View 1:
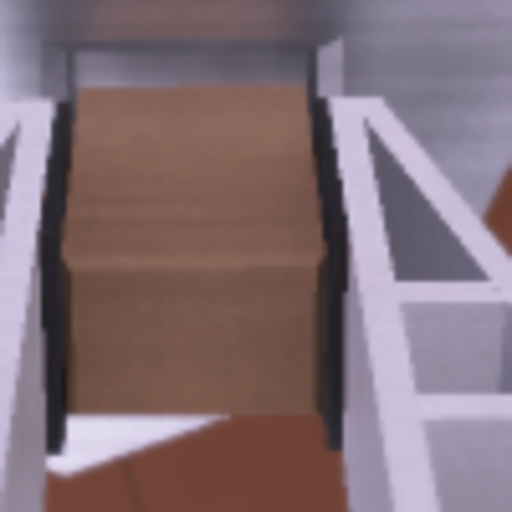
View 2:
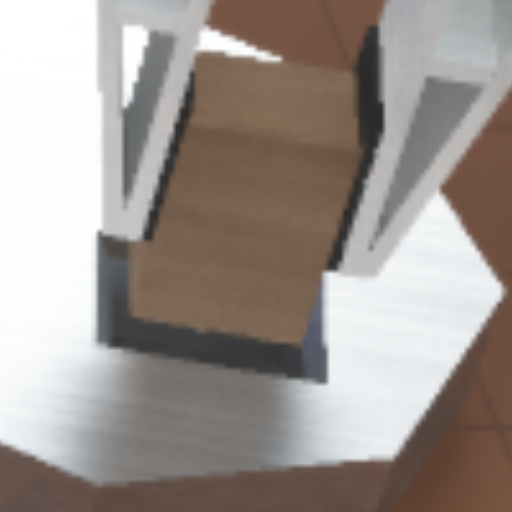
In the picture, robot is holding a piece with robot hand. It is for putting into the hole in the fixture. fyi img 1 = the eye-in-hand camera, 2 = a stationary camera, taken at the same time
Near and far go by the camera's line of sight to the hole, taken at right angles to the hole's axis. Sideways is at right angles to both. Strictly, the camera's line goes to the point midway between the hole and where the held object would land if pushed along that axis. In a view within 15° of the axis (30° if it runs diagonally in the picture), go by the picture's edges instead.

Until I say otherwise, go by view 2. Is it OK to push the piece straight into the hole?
Yes. It's lined up and straight, so slide it straight in.
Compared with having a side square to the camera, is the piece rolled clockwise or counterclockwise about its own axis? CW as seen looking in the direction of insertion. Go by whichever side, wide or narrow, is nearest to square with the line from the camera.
counterclockwise
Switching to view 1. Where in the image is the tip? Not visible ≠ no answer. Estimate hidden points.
(192, 154)
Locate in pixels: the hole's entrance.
(192, 146)
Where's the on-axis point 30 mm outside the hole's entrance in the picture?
(195, 392)
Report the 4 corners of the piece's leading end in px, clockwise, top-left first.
(88, 90), (296, 88), (294, 216), (92, 218)
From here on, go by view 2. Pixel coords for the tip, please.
(213, 296)
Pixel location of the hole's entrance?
(210, 306)
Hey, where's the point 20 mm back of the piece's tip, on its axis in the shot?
(265, 126)
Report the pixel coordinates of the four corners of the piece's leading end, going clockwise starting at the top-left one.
(134, 248), (291, 275), (293, 345), (134, 318)
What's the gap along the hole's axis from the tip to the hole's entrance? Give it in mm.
1.2 mm
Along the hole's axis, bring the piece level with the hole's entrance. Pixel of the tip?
(210, 306)
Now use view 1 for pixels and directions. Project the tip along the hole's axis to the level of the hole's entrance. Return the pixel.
(192, 146)
